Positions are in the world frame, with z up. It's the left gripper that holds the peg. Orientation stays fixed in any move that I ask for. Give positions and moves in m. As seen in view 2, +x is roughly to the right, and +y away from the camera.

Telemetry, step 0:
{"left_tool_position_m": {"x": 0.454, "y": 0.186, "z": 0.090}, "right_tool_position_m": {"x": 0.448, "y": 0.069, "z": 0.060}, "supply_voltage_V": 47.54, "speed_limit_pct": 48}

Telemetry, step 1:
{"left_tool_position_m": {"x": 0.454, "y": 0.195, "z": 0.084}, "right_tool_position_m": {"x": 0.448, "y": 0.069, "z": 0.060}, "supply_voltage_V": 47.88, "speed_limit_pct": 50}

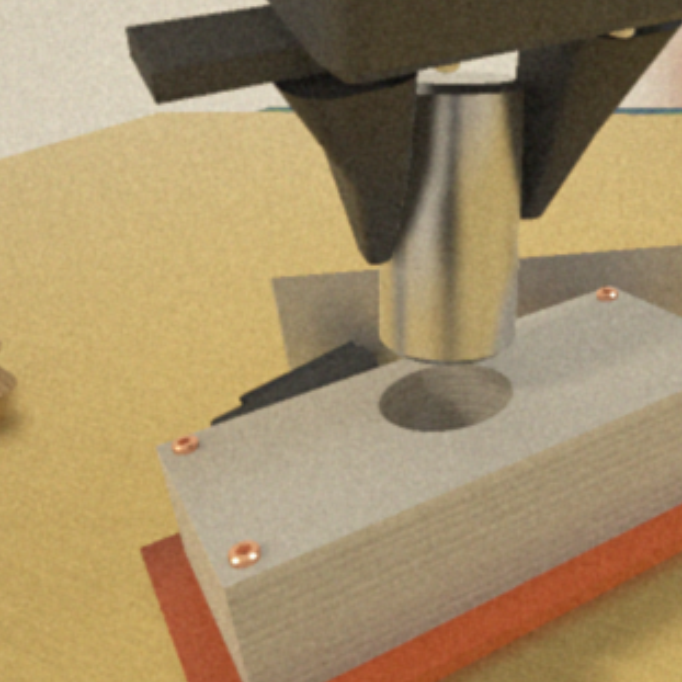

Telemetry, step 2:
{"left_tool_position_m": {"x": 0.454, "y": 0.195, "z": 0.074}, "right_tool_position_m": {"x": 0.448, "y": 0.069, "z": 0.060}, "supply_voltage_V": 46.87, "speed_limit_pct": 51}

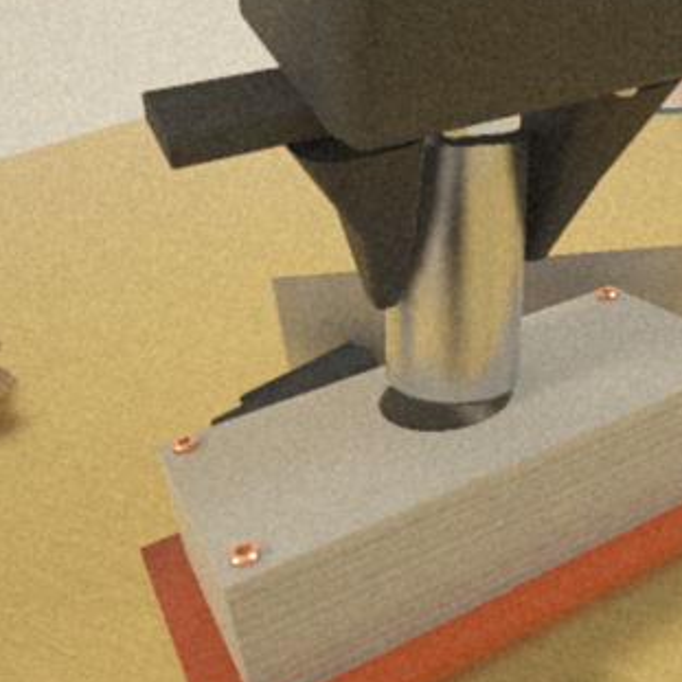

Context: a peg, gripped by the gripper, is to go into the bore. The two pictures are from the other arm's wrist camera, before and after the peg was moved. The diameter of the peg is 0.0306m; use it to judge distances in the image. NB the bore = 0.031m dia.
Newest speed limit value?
51%
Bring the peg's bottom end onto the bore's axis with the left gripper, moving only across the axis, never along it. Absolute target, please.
{"x": 0.452, "y": 0.192, "z": 0.074}
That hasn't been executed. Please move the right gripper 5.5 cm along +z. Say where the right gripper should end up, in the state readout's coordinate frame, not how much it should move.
{"x": 0.448, "y": 0.069, "z": 0.115}
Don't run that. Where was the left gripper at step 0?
{"x": 0.454, "y": 0.186, "z": 0.090}
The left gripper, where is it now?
{"x": 0.454, "y": 0.195, "z": 0.074}
